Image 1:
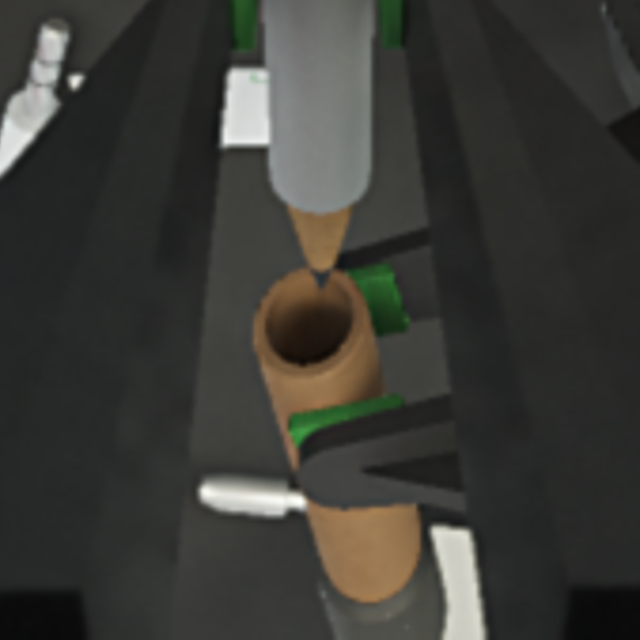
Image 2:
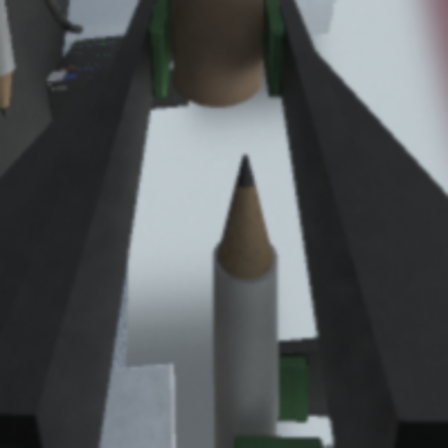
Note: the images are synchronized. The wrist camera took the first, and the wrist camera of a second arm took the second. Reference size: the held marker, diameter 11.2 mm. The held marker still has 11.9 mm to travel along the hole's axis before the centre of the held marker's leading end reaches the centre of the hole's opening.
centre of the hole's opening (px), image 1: (309, 318)
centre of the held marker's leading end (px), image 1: (321, 284)
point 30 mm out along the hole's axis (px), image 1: (259, 140)
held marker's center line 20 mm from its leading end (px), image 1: (319, 155)
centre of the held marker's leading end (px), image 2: (245, 156)
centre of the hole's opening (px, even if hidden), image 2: (216, 80)
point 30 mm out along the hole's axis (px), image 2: (216, 221)
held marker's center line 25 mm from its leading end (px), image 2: (245, 294)
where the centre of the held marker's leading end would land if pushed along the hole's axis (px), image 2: (246, 95)
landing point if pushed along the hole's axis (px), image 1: (339, 353)
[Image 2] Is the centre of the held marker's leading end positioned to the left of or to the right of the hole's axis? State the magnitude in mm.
5 mm right
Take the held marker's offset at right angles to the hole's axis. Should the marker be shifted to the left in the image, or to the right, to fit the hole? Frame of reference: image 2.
It should be shifted to the left.
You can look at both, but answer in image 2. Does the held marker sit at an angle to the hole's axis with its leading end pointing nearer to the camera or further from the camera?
further
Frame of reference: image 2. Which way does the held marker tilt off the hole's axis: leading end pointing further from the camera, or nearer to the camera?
further
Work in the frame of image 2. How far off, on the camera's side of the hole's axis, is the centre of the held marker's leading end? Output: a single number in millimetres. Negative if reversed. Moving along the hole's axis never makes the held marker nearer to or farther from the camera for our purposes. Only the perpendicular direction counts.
4
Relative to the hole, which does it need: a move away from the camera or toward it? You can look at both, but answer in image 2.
away
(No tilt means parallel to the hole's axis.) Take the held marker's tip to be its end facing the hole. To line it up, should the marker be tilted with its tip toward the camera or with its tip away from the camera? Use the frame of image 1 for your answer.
Tilt it 3° with its tip toward the camera.
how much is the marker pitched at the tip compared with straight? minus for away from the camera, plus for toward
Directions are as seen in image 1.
-3°
